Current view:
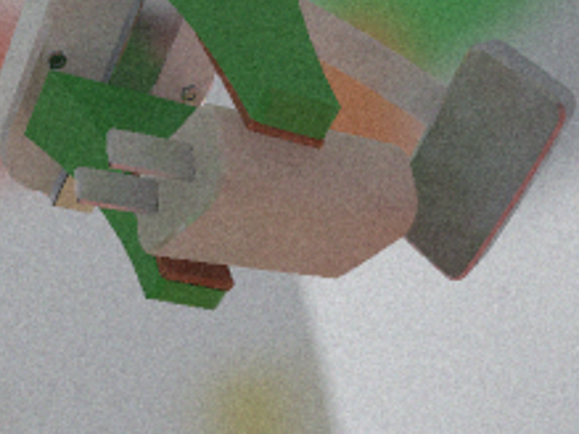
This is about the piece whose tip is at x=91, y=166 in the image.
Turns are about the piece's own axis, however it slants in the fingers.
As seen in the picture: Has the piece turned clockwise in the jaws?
Yes
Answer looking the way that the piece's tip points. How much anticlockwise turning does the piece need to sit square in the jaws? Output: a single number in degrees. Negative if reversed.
-23.7
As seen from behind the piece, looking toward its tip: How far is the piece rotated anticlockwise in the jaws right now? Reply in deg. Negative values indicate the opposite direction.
23.7
